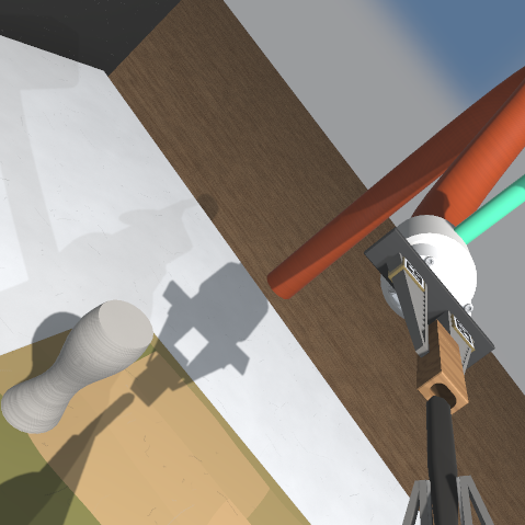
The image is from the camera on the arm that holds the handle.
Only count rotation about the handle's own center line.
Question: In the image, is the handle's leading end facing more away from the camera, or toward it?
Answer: away

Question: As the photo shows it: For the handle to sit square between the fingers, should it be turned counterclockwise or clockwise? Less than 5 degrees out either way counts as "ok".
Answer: counterclockwise
